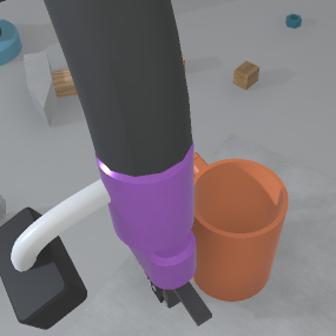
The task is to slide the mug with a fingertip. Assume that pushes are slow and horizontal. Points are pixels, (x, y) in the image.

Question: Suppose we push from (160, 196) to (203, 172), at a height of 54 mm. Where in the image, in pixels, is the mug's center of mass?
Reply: (228, 231)

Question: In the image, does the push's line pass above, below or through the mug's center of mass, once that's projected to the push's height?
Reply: Above it

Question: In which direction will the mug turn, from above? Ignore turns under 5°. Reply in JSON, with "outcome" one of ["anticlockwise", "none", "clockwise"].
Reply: {"outcome": "clockwise"}
